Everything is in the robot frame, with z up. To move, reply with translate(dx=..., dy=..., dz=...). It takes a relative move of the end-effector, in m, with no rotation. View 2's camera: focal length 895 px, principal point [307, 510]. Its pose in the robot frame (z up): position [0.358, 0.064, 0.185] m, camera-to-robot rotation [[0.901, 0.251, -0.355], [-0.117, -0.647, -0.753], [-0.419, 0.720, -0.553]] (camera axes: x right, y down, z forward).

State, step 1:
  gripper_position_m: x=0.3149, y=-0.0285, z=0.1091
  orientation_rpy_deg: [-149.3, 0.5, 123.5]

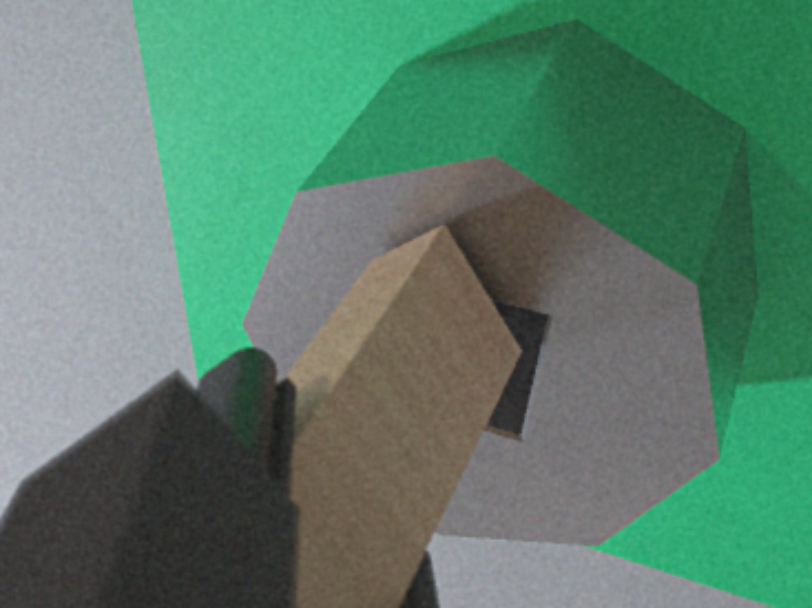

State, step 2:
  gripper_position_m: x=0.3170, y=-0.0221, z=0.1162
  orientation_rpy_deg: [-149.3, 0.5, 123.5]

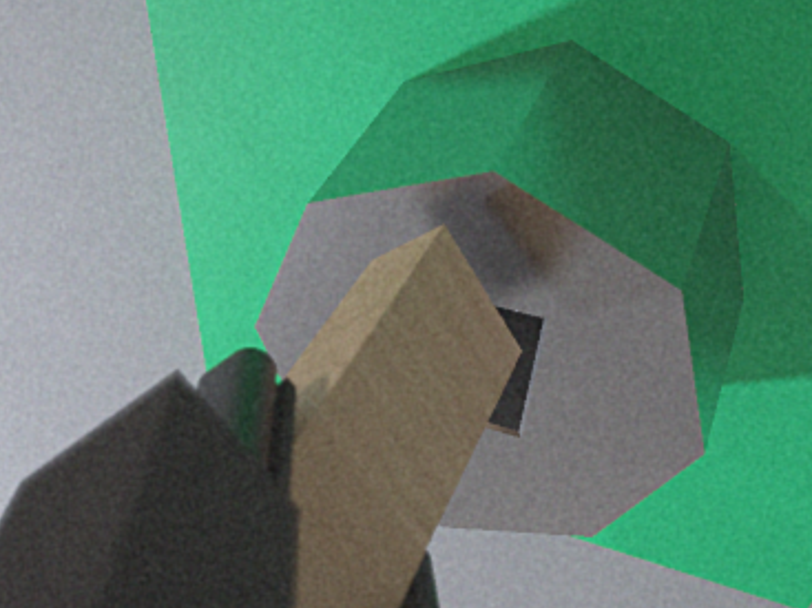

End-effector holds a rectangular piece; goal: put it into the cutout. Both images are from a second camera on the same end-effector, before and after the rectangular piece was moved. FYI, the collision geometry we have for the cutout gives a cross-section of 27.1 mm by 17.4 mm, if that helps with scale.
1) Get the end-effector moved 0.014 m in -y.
translate(dx=0.0000, dy=-0.0140, dz=0.0000)
